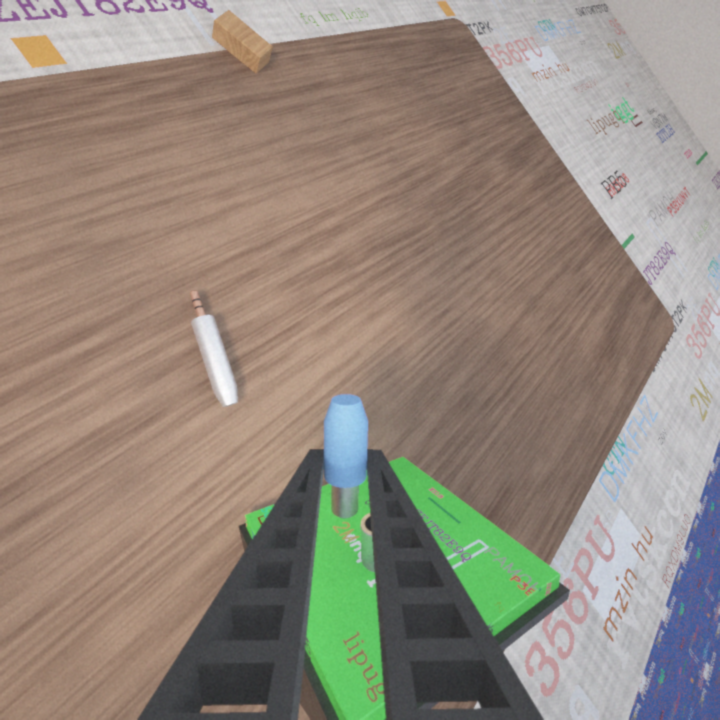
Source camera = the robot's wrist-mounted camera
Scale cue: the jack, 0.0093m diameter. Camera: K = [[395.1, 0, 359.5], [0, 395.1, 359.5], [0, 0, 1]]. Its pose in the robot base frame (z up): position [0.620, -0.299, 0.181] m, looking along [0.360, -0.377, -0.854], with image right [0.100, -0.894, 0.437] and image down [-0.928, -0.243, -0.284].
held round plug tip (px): [344, 512]
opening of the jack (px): [378, 523]
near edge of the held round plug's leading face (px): [344, 518]
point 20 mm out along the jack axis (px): [378, 472]
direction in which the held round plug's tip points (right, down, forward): [-0.02, 0.96, 0.28]
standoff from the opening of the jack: 6 mm
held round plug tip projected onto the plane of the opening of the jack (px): [345, 528]
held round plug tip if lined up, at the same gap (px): [378, 508]
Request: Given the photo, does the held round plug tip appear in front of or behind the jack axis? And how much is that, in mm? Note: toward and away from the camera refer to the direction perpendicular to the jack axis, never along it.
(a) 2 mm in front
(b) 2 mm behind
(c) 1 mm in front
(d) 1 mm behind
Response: a
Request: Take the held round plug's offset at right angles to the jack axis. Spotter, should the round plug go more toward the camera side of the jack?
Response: No
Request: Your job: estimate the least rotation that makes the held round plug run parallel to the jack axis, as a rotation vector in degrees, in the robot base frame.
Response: [-1, -1, 2]
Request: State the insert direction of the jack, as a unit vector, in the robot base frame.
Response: [-0.77, -0.36, -0.53]
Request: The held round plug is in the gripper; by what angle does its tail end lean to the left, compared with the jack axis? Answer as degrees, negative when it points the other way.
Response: -2
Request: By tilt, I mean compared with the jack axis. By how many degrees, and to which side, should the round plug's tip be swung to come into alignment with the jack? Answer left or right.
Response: 2 degrees, right
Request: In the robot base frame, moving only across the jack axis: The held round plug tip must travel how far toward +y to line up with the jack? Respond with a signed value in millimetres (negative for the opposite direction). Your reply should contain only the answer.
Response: -10
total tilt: 3 degrees
